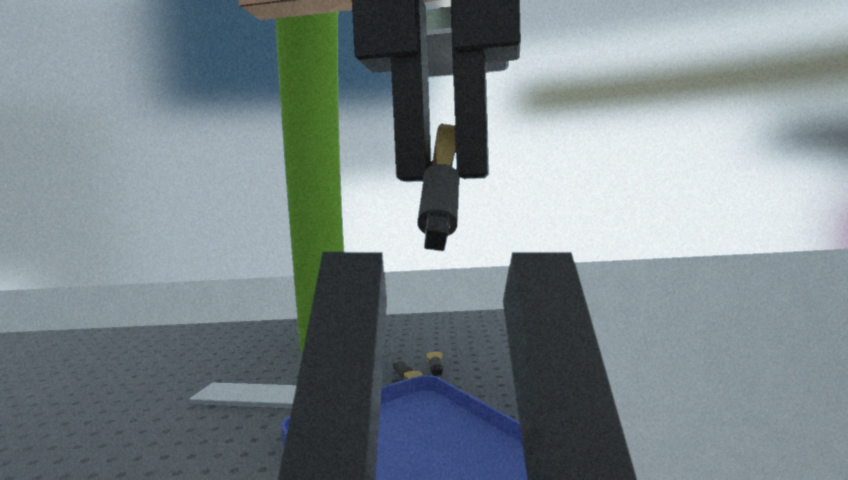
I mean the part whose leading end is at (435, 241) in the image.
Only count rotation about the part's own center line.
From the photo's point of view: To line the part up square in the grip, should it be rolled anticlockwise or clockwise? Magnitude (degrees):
14 deg anticlockwise
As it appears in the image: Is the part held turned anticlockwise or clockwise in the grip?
clockwise
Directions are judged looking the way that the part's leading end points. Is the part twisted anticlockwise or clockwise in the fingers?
anticlockwise
